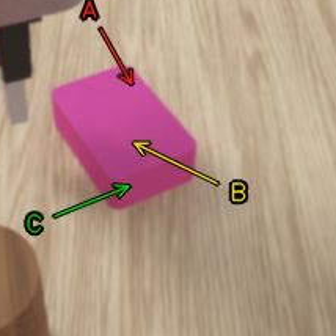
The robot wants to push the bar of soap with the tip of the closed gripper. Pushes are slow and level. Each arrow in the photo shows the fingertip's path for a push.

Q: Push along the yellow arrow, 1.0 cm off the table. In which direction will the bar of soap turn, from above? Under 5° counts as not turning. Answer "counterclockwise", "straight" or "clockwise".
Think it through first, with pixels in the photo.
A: The push goes from (217, 183) to (134, 143).
In the photo, it goes mostly left.
The center of mass is at (120, 132).
The push's line passes through the center of mass.
Pushing left, through the center of mass, slides it with almost no turn.
Answer: straight
